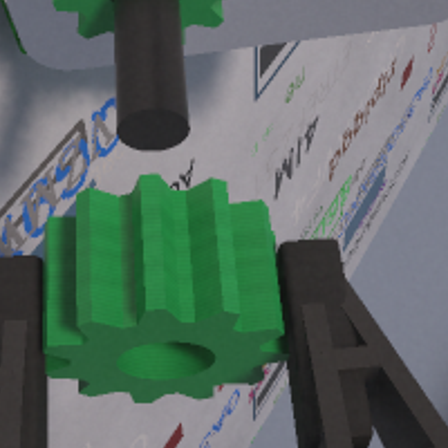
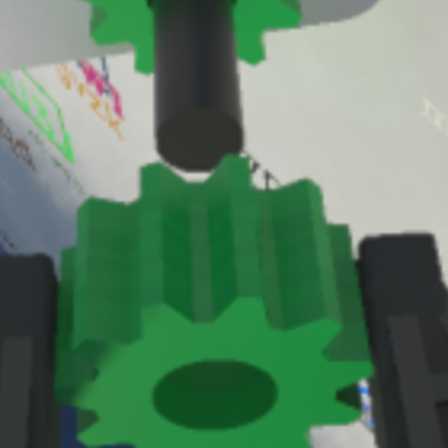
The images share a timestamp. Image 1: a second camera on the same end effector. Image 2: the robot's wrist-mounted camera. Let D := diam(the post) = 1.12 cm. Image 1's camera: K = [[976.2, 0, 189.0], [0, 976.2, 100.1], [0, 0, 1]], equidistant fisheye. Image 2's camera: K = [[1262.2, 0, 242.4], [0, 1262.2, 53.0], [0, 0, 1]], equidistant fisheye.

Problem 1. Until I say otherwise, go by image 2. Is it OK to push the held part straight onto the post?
Yes. It's lined up and straight, so slide it straight on.
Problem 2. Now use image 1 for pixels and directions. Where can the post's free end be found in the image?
[153, 130]
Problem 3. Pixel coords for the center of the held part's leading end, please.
[159, 237]
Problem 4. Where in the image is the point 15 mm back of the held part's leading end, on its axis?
[164, 333]
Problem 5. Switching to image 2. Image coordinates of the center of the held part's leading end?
[206, 257]
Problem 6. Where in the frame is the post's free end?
[199, 141]
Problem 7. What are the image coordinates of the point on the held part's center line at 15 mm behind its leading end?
[213, 365]
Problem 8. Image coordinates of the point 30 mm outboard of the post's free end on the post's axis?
[211, 335]
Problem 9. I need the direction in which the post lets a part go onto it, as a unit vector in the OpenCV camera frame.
[-0.06, -0.64, 0.76]
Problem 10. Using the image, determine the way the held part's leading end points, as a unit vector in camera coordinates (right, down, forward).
[-0.06, -0.64, 0.76]
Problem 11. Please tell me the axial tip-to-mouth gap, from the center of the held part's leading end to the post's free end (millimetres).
19 mm
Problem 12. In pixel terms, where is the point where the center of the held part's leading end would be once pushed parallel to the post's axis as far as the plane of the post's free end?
[200, 142]
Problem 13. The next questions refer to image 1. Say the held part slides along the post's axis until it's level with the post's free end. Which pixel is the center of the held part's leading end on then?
[153, 129]
